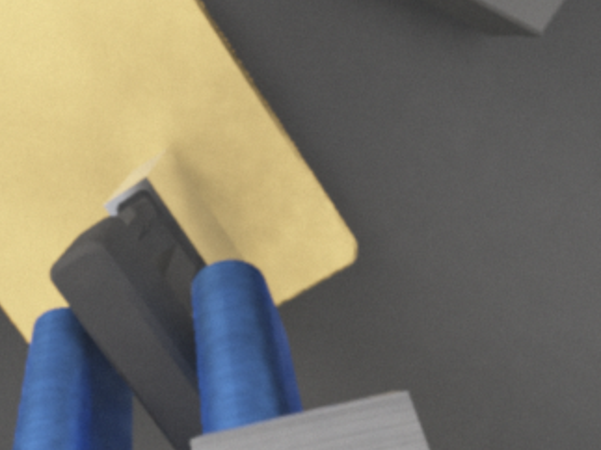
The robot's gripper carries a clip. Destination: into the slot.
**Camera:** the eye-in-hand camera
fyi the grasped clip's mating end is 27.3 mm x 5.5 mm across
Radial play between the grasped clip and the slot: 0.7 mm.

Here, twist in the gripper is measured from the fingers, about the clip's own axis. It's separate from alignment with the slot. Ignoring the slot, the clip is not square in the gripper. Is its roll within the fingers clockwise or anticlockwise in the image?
Anticlockwise
